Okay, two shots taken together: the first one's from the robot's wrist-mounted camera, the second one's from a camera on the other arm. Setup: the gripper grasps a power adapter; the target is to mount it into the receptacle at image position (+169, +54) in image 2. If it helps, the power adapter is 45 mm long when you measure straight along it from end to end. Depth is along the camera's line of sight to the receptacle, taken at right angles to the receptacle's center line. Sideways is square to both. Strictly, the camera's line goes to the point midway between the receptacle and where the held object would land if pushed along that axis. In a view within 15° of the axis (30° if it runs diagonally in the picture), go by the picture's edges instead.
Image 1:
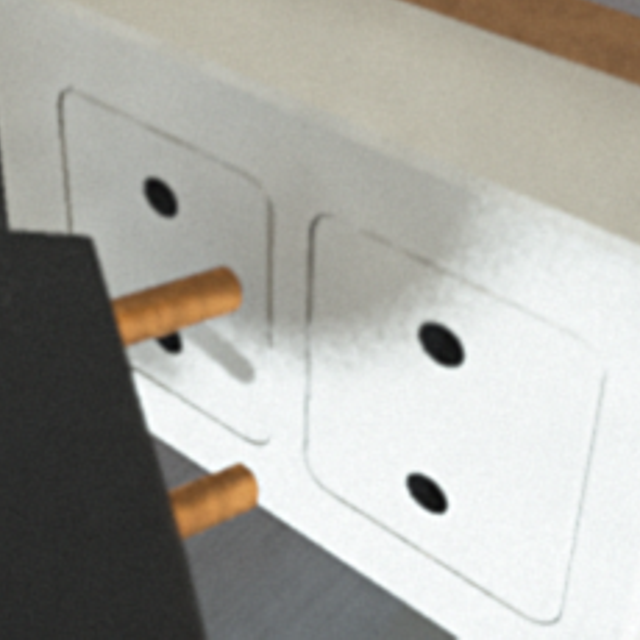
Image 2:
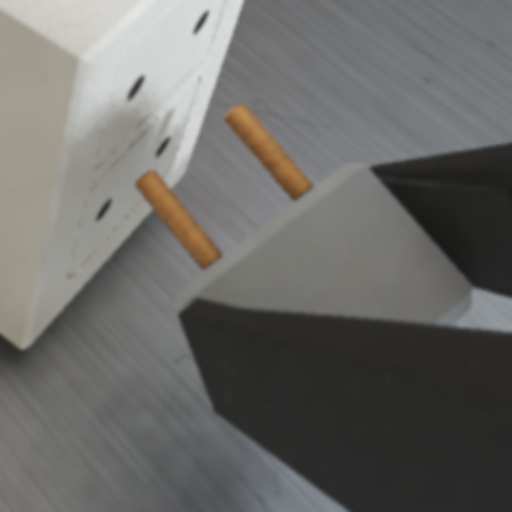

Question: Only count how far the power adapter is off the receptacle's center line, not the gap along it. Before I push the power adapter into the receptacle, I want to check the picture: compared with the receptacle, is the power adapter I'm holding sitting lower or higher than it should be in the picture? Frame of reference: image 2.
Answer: lower
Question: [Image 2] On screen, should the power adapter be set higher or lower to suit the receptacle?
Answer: higher
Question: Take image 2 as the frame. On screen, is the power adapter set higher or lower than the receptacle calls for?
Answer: lower
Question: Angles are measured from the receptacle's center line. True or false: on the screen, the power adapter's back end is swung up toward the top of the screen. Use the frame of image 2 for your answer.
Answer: False
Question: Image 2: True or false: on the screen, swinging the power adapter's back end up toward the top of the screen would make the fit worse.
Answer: False
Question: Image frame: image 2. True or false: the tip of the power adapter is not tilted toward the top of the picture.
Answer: False
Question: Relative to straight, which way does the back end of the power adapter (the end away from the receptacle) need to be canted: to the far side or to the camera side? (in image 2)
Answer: Camera side
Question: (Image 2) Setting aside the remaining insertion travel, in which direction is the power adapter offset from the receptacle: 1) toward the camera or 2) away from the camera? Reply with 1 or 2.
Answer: 2
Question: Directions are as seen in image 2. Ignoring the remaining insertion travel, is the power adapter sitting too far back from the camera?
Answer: Yes.
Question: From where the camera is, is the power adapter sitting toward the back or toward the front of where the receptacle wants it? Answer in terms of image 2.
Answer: back
